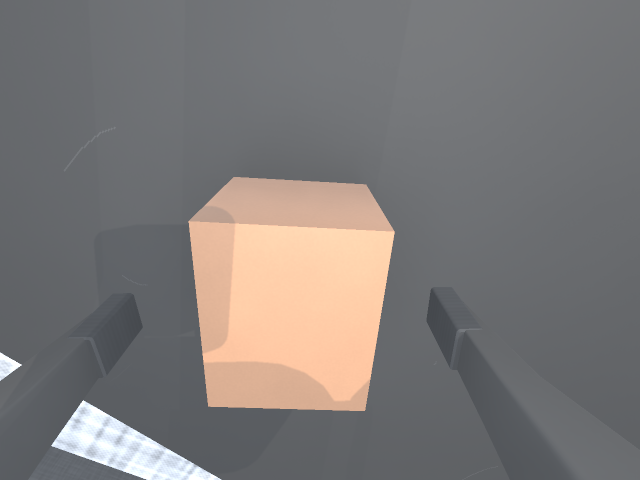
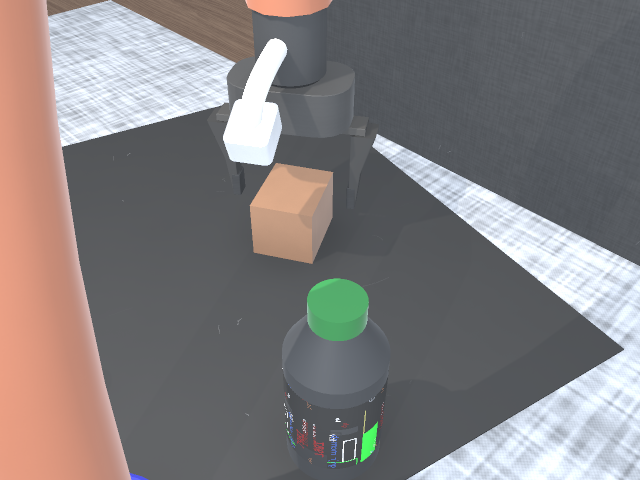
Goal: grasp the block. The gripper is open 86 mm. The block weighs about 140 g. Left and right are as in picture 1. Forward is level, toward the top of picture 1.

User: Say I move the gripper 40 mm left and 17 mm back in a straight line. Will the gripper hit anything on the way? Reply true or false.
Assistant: true
